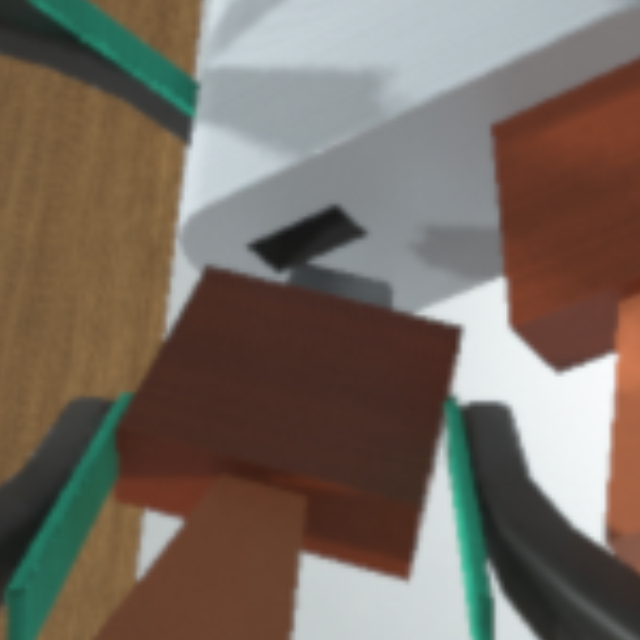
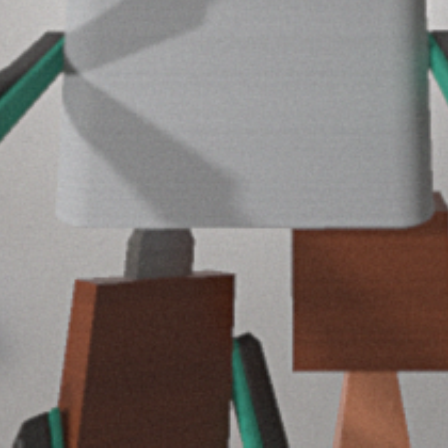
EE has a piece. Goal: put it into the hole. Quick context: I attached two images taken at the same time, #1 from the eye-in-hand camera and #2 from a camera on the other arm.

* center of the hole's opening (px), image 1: (306, 240)
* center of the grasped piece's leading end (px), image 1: (344, 287)
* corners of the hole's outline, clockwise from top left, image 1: (244, 245), (336, 203), (369, 234), (278, 274)
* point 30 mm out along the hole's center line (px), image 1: (292, 501)
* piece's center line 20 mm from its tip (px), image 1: (295, 414)
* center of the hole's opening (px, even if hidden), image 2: (142, 201)
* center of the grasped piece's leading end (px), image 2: (162, 228)
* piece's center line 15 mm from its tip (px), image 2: (153, 334)
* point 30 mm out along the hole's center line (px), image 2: (136, 394)
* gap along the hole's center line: 6 mm
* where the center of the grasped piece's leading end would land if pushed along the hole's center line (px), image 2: (163, 194)
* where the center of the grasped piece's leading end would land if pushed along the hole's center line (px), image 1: (345, 244)
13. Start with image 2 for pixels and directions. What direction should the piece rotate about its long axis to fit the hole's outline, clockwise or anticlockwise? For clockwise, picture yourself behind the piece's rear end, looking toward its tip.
anticlockwise
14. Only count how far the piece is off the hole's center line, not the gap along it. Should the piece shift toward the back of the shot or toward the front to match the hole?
Toward the front
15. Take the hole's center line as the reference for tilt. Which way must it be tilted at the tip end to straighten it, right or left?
left
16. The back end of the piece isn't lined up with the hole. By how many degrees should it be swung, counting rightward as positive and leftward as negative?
+4°
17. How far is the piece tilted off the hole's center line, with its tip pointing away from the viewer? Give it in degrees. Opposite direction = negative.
20
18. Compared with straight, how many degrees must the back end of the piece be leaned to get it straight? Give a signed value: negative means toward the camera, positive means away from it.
+20°
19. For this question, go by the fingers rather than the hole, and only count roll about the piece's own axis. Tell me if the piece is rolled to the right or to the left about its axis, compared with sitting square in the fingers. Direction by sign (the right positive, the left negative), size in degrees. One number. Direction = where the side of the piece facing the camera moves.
7
